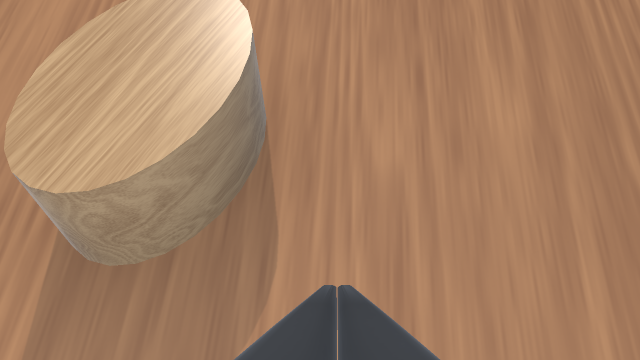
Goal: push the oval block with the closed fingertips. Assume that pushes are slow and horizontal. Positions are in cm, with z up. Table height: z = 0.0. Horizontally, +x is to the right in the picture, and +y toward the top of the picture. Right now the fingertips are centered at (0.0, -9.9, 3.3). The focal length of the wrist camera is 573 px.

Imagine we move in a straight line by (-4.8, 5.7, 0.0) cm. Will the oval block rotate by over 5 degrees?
No

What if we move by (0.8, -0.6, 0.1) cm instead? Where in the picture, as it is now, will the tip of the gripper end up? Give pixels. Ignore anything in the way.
(374, 321)

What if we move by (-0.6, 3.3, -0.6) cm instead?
(310, 190)

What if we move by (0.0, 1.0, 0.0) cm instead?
(336, 259)

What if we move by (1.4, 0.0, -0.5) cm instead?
(399, 304)

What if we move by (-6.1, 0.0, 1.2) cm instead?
(47, 278)

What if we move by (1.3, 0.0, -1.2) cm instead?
(393, 315)

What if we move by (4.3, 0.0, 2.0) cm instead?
(558, 255)
